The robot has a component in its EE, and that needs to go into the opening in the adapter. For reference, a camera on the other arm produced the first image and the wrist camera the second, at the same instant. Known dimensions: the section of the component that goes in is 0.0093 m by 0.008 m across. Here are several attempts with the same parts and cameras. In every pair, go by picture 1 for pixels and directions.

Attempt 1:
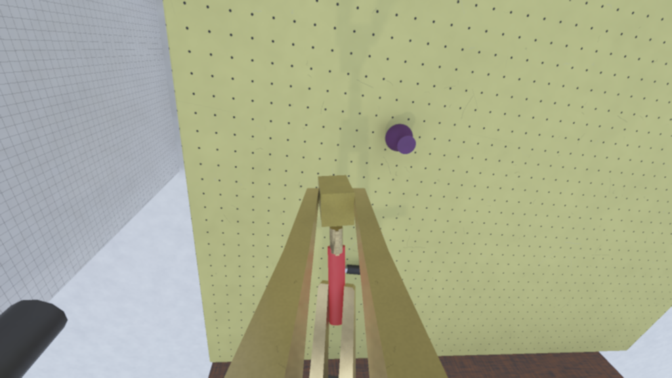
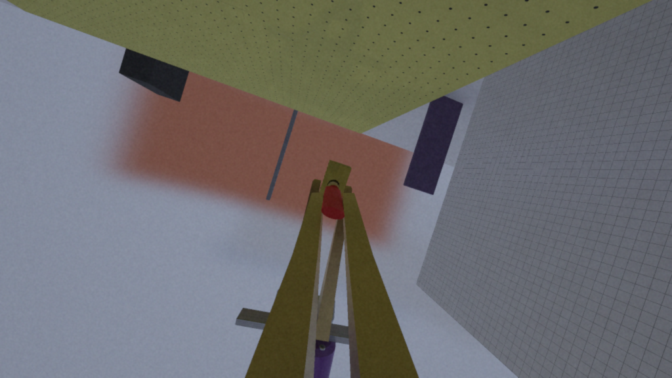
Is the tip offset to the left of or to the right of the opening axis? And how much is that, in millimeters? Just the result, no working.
right, 0.4 mm

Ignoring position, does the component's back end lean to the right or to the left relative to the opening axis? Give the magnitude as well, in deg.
0°

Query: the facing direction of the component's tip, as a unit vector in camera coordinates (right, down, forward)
[-0.01, -0.94, -0.35]

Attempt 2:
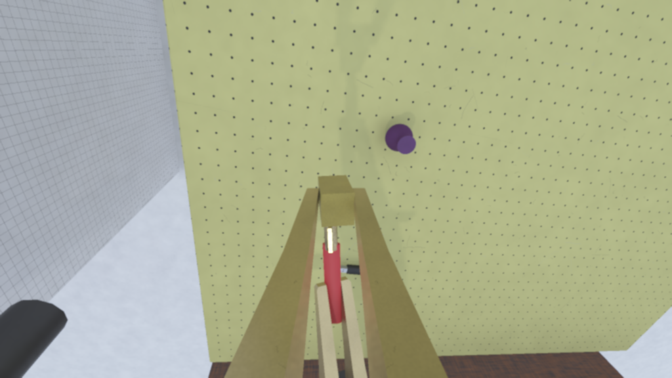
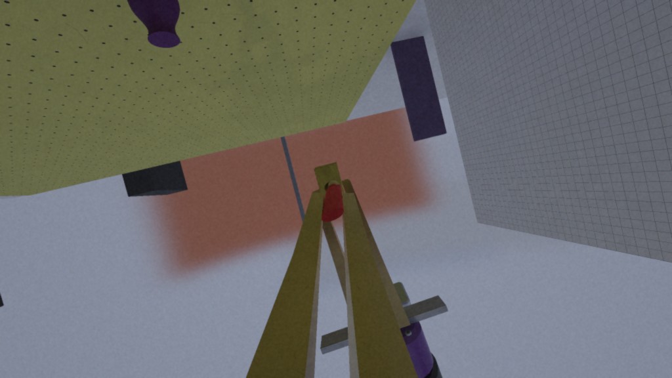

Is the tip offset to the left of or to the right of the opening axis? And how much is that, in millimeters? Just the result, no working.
left, 2.9 mm

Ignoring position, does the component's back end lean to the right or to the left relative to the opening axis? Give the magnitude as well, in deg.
right, 1°

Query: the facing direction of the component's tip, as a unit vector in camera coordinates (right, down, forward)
[-0.03, -0.94, -0.33]

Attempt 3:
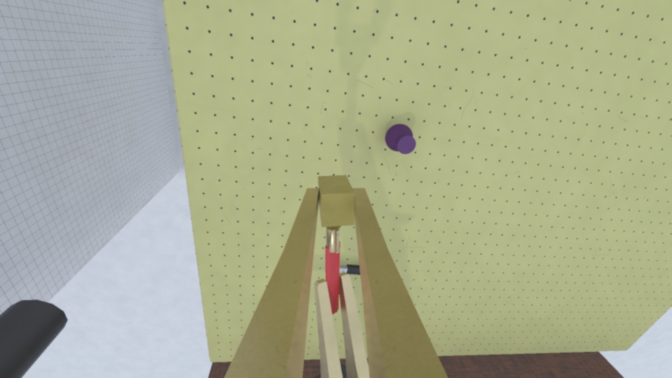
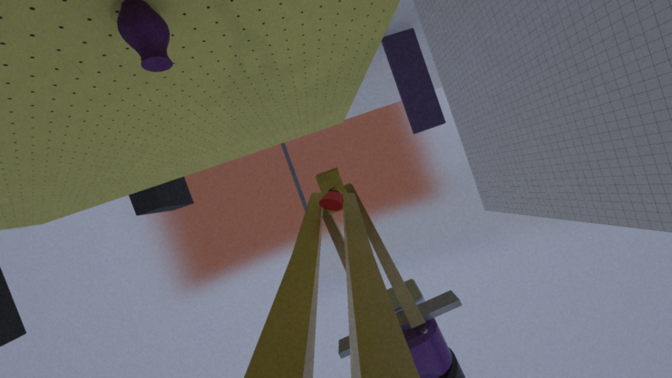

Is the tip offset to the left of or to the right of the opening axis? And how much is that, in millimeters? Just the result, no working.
left, 1.5 mm

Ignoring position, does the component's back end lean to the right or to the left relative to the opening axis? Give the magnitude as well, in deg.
left, 1°

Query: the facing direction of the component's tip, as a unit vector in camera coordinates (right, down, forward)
[0.01, -0.89, -0.46]

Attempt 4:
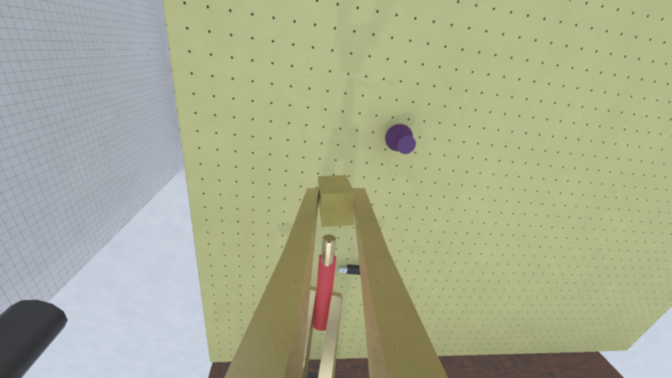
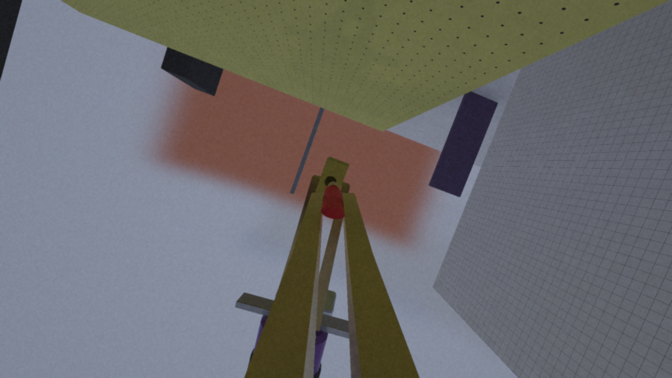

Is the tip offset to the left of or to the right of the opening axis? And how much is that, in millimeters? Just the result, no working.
left, 3.7 mm

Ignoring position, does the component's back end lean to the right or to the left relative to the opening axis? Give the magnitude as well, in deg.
left, 6°

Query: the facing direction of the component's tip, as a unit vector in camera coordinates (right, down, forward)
[0.09, -0.92, -0.38]

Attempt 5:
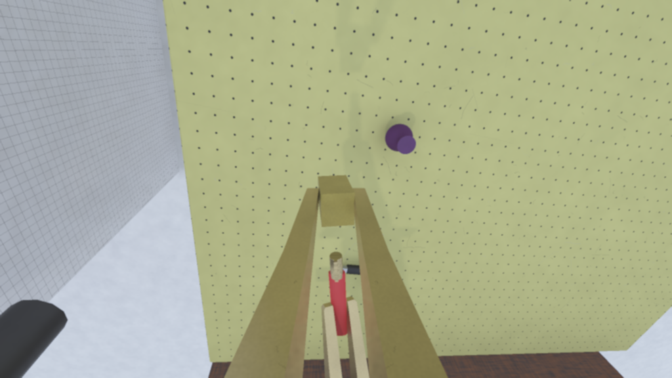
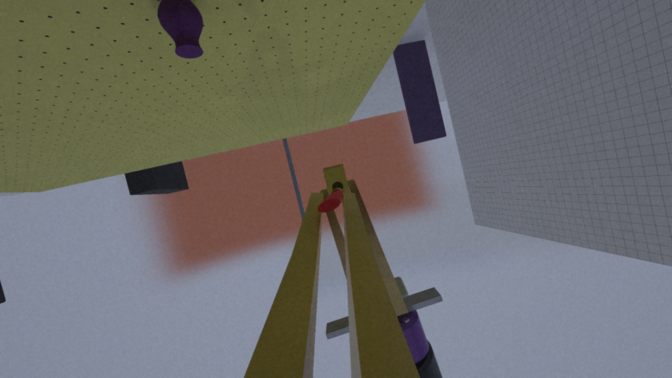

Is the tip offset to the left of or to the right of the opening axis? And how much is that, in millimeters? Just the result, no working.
0.0 mm

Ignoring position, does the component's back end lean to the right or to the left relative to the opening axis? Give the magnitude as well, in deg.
right, 2°

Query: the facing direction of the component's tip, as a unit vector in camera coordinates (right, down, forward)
[-0.05, -0.89, -0.46]

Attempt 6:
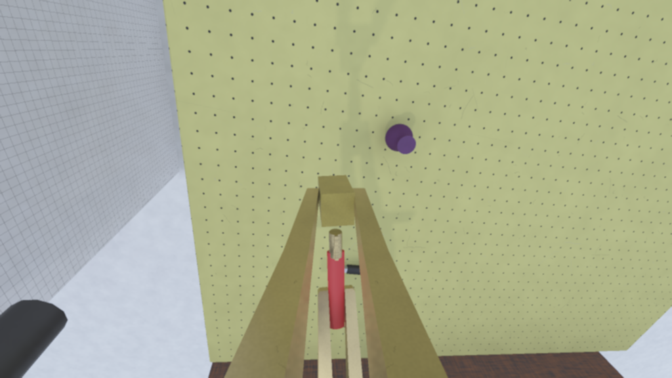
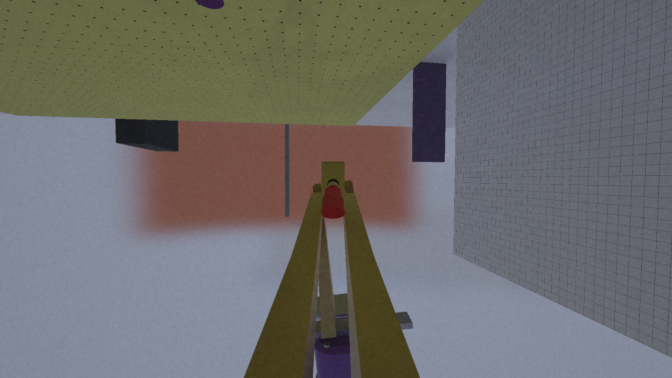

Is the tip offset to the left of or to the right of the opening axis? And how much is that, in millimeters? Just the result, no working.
0.0 mm

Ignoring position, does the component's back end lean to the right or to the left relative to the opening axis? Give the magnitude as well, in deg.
0°

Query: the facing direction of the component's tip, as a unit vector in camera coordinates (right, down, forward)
[-0.01, -0.94, -0.35]
